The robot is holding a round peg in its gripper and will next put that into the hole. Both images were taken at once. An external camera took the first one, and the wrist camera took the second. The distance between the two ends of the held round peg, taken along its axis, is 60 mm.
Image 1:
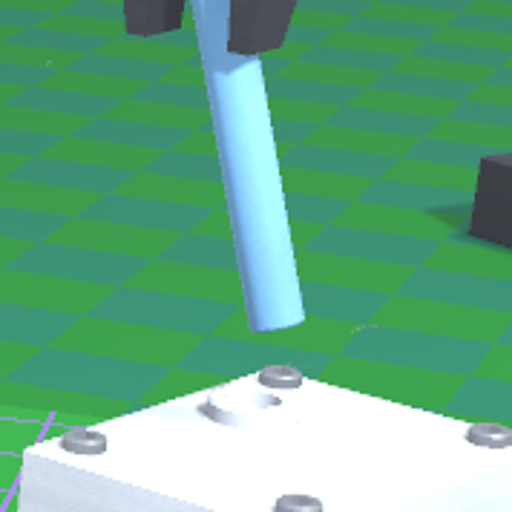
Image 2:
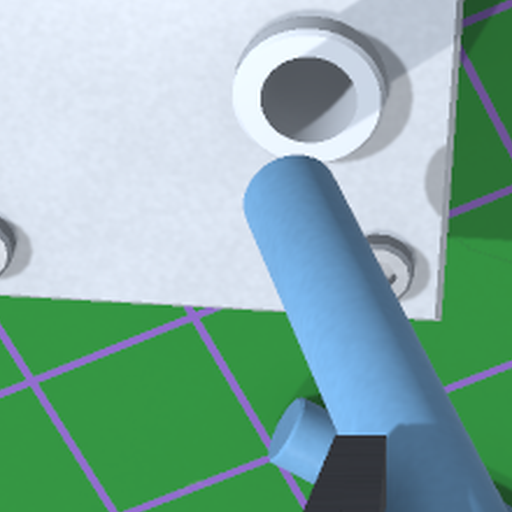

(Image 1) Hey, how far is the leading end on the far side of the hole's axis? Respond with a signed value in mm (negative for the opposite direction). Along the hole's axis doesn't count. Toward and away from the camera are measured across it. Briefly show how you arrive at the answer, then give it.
Image 1: leading end at (277, 326), hole at (253, 399)
Image 2: leading end at (289, 196), hole at (308, 100)
Let g be the gap along the axis, d the offset away from image 1's camera, and s the offset to the right in image 1
s ≈ 2.0 mm
In image 1 it looks 9.8 mm out along the axis: 0.96 g + 0.29 d = 9.8
In image 2 it looks -0.3 mm across the axis (right is positive): 0.61 d - 0.79 s = -0.3
Solving: g = 9.6 mm, d = 2.1 mm
=> 2.1

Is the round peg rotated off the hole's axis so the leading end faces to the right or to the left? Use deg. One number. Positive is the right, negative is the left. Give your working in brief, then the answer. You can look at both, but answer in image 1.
Leading end at (277, 326)
30 mm back along its center line: (238, 102)
If it were straight, that would be at (306, 102)
The difference has a component of 68.3 px to the left
At about 7.8 px/mm, that's 68.3 / 7.8 = 8.8 mm
Its rear end leans asin(8.8 / 30) = 17° that way, so its leading end points to the right
=> 17

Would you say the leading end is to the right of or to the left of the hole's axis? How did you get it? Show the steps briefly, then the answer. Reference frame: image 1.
Leading end at (277, 326), hole at (253, 399)
Gap along the axis ≈ 9.6 mm
Pushed straight in, it lands at (268, 396)
Its miss has a component of 14.8 px to the right
Scale that way ≈ 7.57 px/mm
Offset = 14.8 / 7.57 = 2.0 mm
=> right

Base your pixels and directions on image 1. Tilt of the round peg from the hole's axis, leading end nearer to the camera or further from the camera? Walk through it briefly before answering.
If it were straight, the round peg would be seen about 75° from end-on
It's seen about 82° from end-on
Its rear end leans 82 - 75 = 7° further from the camera, so its leading end points nearer to the camera
=> nearer
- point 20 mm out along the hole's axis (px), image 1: (271, 253)
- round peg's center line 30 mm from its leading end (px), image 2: (400, 430)
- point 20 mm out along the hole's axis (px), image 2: (286, 241)
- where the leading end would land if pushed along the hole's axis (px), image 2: (300, 130)

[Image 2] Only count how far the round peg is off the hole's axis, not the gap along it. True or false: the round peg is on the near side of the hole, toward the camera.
False

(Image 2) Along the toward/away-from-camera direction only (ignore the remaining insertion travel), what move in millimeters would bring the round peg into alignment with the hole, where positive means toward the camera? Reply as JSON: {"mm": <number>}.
{"mm": 2.8}
